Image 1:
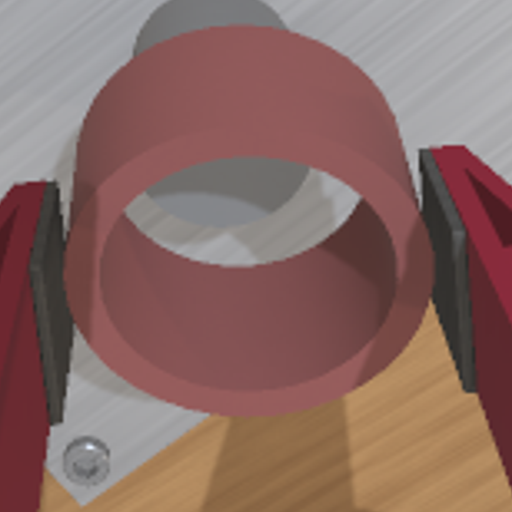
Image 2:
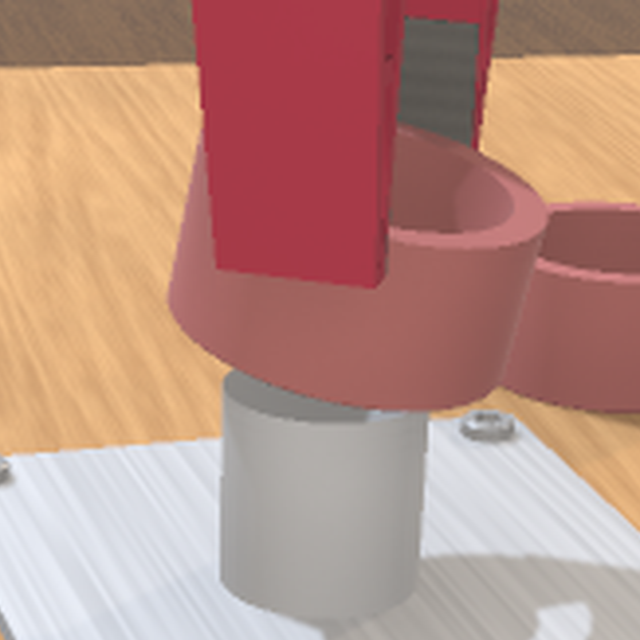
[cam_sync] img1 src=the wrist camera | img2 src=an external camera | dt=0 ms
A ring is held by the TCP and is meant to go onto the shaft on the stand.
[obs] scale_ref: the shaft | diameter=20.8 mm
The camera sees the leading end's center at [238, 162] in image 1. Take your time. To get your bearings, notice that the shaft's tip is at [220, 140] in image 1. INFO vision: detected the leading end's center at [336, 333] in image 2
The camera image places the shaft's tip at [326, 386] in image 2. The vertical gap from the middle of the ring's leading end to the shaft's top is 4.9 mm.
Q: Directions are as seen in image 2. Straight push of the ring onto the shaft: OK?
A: No. Swing the ring's tail end 10° left and 4° away from the camera, pivoting on its leading end. Then push it straight on.
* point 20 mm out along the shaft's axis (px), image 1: [227, 238]
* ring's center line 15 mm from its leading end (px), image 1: [246, 265]
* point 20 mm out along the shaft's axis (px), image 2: [335, 186]
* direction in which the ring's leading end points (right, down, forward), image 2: [-0.22, 0.79, 0.57]
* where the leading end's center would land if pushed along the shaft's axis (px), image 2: [334, 381]
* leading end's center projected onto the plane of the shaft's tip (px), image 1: [236, 141]

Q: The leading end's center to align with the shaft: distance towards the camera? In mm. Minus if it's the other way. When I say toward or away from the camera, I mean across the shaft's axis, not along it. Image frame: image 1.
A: 0.3

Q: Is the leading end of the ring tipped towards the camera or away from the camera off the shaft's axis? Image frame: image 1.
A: towards

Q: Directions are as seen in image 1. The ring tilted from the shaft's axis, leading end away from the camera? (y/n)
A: no

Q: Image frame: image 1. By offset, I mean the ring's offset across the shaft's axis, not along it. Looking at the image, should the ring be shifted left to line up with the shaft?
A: Yes

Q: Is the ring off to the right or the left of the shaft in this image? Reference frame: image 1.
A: The right
